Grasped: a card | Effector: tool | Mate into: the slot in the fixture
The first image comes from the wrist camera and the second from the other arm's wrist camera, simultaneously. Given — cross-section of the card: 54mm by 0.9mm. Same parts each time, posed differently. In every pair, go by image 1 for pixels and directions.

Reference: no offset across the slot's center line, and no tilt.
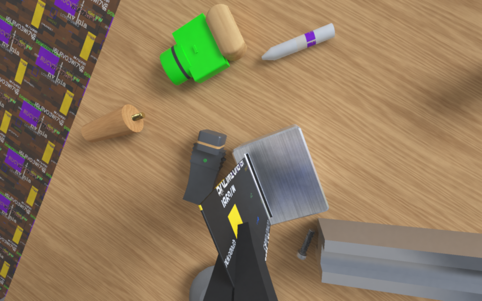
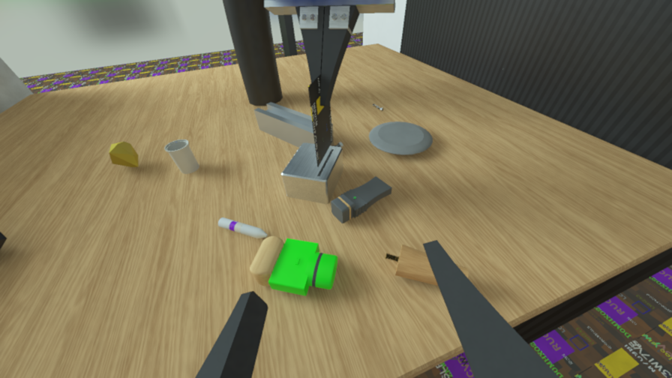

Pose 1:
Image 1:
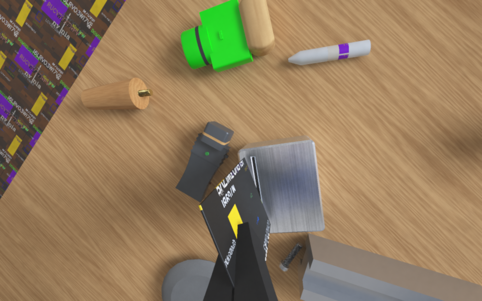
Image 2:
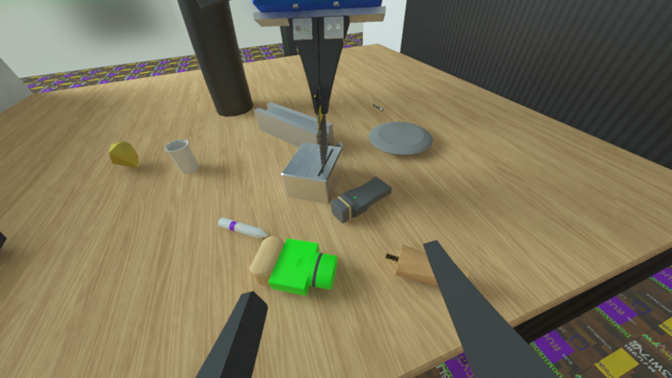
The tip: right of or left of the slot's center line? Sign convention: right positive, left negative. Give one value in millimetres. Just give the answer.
-1.2

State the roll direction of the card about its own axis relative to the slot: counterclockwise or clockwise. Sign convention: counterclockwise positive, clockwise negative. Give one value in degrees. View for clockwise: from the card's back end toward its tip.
12

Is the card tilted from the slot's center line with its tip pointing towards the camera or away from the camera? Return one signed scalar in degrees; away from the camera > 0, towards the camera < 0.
0

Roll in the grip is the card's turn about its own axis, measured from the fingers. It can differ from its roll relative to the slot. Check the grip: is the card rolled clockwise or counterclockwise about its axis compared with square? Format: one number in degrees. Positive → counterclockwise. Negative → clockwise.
0
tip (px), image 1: [257, 191]
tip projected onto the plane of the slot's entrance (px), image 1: [258, 189]
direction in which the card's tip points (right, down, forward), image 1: [0.19, -0.16, 0.97]

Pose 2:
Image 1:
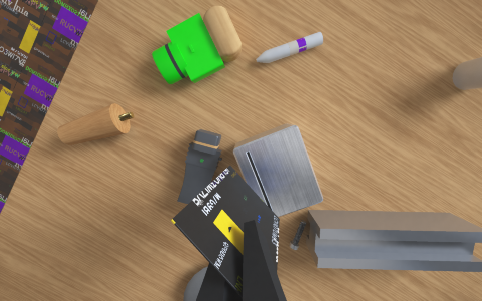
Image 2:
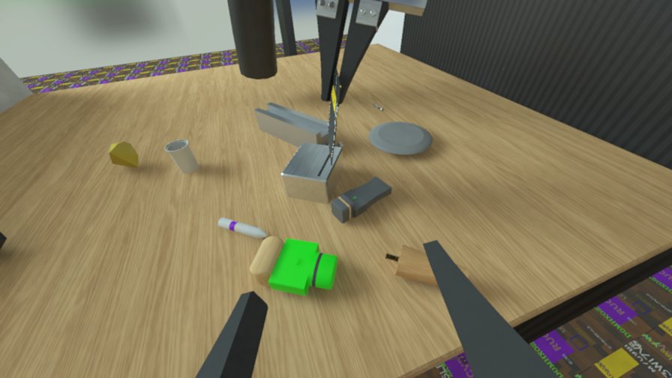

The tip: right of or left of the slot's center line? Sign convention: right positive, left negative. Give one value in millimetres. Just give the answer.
-5.5

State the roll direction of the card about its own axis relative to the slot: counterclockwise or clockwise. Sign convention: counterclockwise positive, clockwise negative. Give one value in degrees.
22

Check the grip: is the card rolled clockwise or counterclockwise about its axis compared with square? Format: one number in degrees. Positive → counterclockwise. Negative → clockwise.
22
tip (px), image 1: [254, 192]
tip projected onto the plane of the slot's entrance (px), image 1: [253, 184]
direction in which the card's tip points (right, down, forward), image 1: [0.19, -0.16, 0.97]

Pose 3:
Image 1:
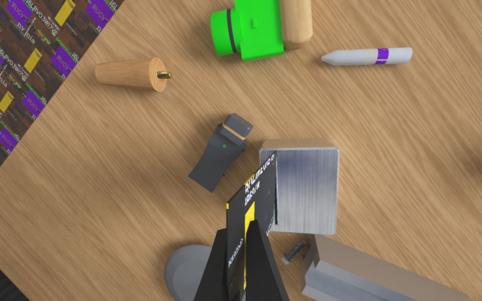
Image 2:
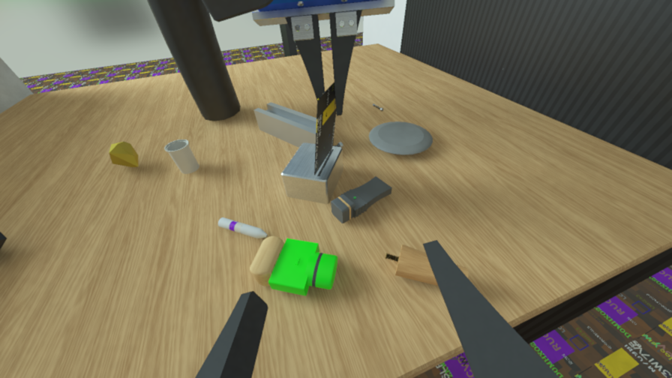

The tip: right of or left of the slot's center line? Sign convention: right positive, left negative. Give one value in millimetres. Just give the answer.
-1.1

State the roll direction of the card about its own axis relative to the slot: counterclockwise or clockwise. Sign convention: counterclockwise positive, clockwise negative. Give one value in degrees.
-4

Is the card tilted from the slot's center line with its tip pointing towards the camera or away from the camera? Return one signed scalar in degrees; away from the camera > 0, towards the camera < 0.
1

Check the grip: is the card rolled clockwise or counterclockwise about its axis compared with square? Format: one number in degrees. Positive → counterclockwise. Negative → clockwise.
-23
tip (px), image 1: [274, 186]
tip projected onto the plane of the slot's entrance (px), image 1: [274, 183]
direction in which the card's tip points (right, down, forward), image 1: [0.34, -0.20, 0.92]

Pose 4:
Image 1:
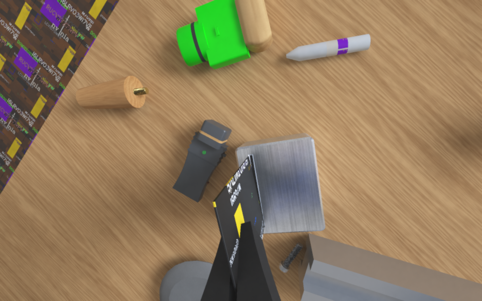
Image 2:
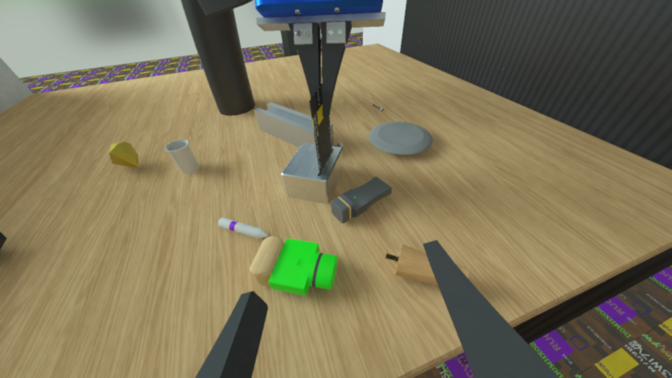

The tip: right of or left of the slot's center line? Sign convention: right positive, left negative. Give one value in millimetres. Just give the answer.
-0.6

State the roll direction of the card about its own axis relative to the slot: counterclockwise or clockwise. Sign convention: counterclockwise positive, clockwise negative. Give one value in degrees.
3

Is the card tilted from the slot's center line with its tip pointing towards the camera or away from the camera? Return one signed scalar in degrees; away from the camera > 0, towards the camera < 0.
1

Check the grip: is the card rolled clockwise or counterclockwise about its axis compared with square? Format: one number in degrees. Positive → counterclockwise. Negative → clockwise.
-9
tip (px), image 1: [256, 191]
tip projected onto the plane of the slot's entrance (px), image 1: [256, 191]
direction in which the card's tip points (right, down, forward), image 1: [0.17, -0.16, 0.97]

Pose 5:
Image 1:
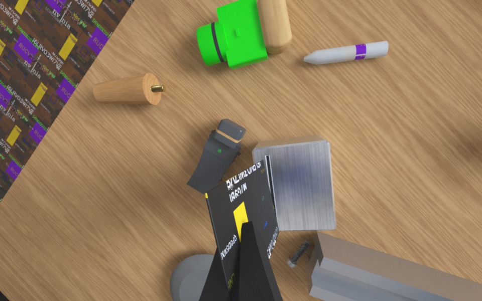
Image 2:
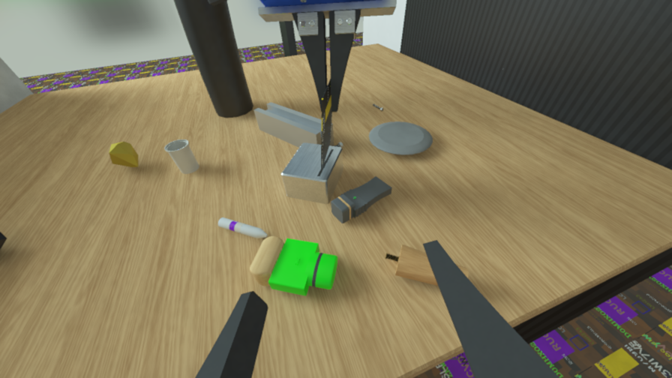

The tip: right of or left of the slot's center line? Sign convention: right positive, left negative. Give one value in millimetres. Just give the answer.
-0.2

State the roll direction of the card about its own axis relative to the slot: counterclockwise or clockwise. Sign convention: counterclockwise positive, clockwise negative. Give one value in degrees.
6

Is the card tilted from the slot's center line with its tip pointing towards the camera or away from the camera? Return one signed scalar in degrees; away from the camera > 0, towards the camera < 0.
4

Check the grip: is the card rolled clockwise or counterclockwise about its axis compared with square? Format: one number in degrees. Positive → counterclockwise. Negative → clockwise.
-7
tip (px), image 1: [270, 195]
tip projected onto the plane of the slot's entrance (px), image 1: [271, 191]
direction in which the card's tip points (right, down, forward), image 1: [0.33, -0.10, 0.94]
